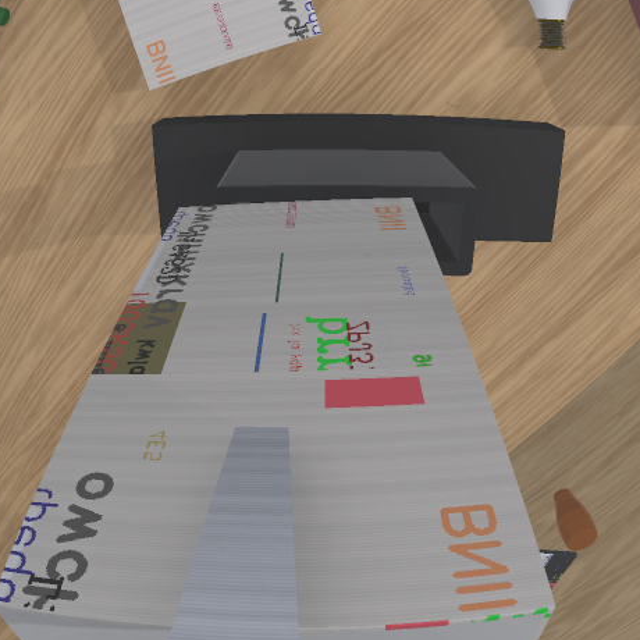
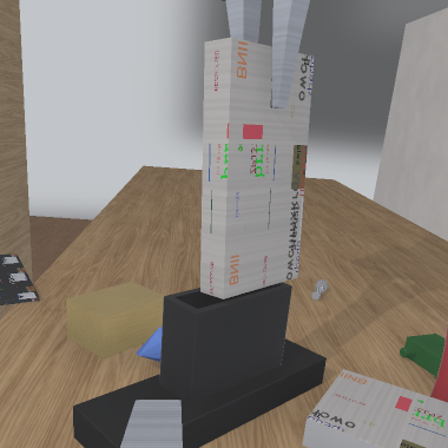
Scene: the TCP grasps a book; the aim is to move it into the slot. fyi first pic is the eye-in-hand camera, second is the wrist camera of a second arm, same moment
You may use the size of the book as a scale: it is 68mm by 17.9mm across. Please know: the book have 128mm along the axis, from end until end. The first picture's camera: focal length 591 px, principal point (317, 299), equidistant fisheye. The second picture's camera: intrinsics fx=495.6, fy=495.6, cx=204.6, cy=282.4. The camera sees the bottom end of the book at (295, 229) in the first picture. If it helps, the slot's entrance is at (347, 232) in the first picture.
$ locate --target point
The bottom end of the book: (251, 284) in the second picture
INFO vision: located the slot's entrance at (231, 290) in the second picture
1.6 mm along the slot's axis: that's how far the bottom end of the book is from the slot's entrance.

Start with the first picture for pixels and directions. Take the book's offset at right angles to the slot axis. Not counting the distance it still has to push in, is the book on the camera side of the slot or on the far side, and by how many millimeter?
On the camera side, 2 mm.
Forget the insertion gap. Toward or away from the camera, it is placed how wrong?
Too much toward the camera
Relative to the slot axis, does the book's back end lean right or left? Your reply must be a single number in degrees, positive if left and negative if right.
0
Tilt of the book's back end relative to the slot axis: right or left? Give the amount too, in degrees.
0°
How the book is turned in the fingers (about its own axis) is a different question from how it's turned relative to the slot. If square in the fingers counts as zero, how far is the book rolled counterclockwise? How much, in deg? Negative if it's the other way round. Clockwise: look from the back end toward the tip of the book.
2
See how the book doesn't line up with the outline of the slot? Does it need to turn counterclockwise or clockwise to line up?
clockwise
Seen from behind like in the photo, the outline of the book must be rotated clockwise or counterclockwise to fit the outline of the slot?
clockwise
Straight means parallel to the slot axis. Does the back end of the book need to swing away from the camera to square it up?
No
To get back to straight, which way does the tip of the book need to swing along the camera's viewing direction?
Away from the camera
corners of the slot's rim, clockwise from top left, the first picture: (230, 202), (463, 203), (458, 262), (234, 261)
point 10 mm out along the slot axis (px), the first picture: (349, 243)
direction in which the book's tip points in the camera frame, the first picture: [0.00, -0.51, 0.86]
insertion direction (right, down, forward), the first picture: [0.00, -0.43, 0.90]
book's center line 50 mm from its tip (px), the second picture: (255, 199)
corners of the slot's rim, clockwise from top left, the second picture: (174, 297), (259, 276), (282, 285), (197, 308)
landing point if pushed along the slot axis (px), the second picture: (251, 286)
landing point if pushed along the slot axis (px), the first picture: (296, 227)
